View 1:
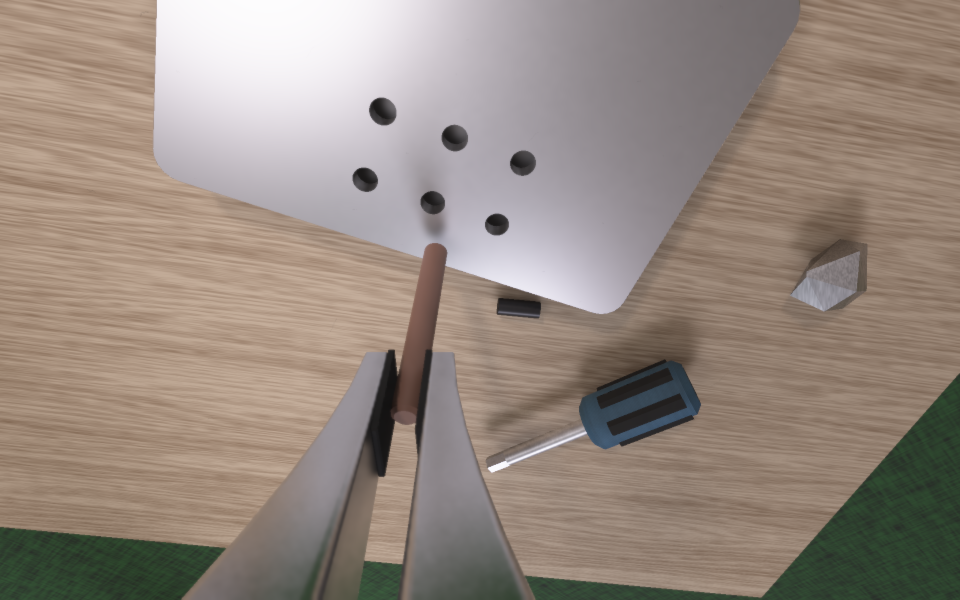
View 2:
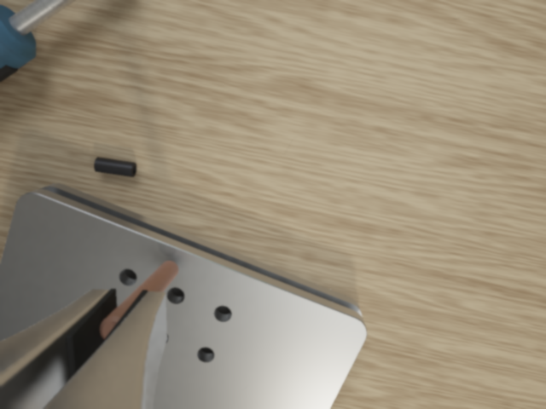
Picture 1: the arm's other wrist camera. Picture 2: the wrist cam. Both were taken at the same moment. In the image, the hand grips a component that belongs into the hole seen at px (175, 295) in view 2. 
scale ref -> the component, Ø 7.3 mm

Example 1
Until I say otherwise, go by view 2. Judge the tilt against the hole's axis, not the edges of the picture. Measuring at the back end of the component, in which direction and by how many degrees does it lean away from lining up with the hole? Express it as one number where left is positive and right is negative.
-2.8°
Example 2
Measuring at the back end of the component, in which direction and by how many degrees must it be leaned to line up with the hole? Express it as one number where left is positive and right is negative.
+2.8°
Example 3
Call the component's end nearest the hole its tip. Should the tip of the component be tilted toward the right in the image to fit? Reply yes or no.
yes
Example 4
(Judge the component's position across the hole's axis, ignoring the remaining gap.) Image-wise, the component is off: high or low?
High
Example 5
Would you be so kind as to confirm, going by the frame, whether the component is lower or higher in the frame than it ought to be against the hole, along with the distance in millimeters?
Higher, 14.1 mm
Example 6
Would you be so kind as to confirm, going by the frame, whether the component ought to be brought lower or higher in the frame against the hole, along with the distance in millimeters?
Lower, 14.1 mm
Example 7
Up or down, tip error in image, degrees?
Down 7.9°
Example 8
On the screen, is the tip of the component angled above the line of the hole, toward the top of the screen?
No
